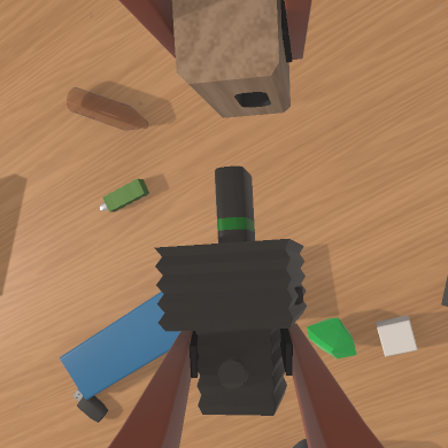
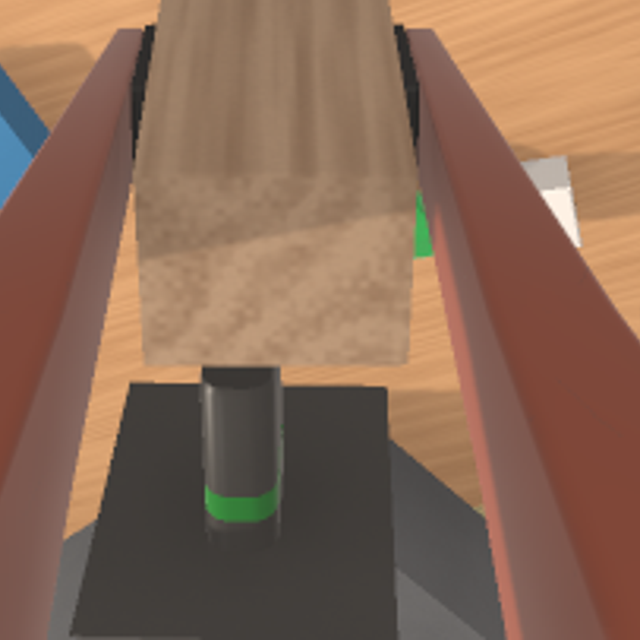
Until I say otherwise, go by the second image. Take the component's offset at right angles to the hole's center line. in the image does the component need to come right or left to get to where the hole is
right

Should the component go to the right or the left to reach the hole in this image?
The right

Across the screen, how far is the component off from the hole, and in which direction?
7 mm to the left

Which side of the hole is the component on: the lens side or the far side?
the far side

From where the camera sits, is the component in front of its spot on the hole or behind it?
behind

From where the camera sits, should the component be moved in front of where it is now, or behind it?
in front

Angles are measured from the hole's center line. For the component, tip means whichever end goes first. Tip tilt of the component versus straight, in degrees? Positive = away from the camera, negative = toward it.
+7°

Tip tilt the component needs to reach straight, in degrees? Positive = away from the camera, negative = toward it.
-7°

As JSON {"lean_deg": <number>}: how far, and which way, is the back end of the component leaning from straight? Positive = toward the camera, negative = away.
{"lean_deg": 7}
